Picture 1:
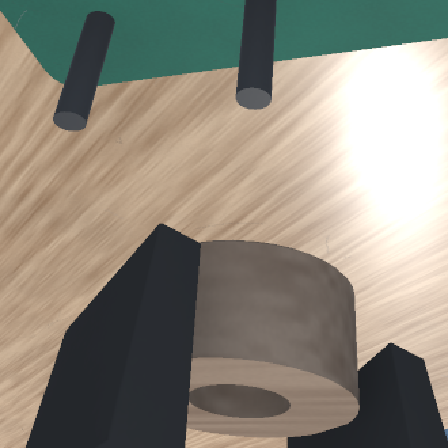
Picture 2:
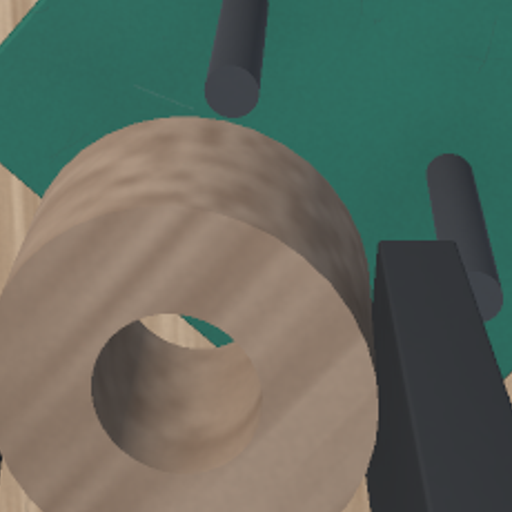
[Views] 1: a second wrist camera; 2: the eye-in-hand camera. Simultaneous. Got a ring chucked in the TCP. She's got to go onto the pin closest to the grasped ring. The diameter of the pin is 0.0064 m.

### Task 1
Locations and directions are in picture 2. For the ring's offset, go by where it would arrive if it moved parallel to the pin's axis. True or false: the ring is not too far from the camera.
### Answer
False
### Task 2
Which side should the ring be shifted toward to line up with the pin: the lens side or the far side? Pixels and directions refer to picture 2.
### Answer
the lens side
